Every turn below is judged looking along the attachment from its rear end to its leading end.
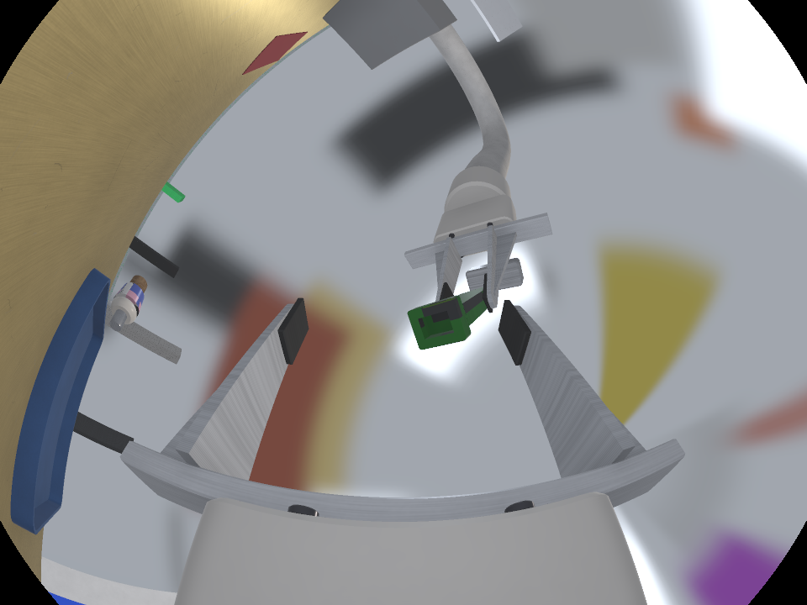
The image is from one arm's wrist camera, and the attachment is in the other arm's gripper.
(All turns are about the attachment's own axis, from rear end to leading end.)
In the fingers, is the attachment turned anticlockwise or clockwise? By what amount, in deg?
Clockwise, 5°
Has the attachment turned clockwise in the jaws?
Yes
